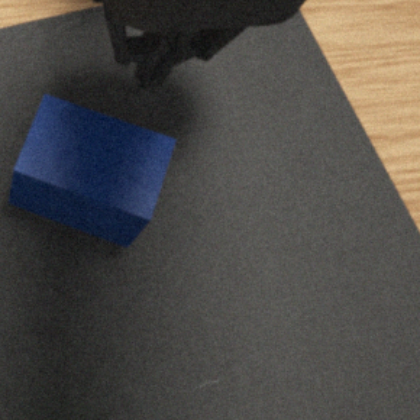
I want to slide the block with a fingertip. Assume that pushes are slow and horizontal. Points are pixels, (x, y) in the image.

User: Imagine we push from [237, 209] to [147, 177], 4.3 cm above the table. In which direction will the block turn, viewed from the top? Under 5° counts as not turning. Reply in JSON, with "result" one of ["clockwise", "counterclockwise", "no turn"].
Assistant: {"result": "no turn"}
